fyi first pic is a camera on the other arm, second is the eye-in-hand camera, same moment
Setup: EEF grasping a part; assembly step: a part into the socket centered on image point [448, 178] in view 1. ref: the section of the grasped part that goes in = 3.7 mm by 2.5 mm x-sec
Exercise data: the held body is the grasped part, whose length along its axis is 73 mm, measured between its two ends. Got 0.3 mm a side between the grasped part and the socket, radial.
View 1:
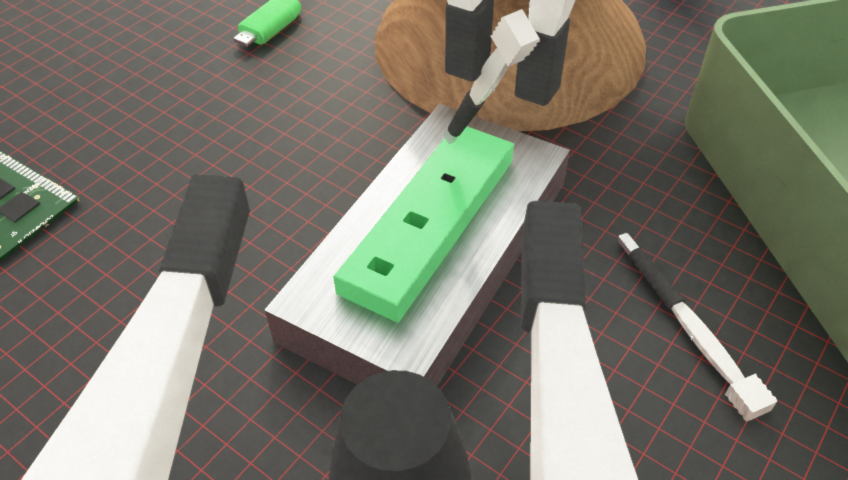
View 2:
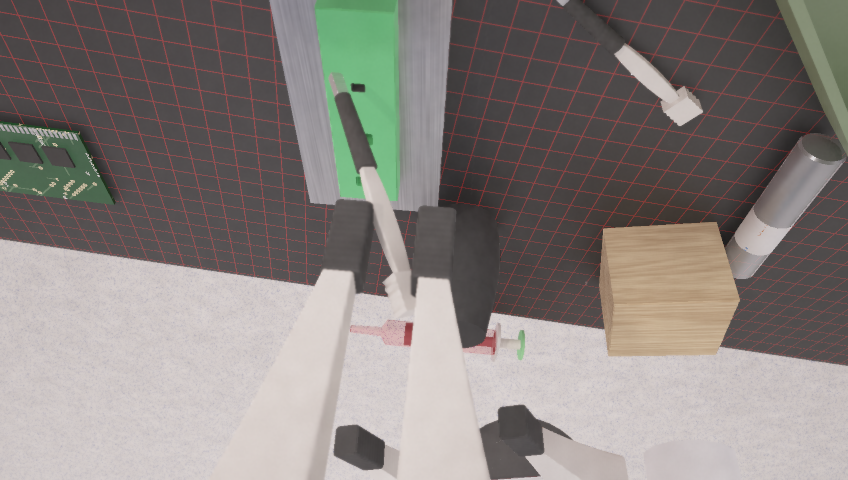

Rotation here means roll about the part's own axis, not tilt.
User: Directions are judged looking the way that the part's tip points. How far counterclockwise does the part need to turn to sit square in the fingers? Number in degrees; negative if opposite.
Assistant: 32.2
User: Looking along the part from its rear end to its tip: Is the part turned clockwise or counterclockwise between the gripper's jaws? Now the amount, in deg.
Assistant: clockwise, 32.2°
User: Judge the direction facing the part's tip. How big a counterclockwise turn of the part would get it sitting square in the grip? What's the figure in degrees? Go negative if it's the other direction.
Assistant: -32.2
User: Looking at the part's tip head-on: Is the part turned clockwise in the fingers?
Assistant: no
